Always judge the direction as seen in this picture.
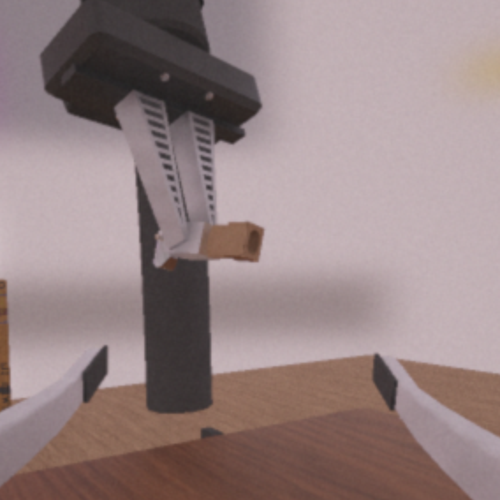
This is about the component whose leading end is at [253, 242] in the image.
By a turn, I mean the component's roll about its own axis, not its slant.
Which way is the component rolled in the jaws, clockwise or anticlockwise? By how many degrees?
8 deg clockwise
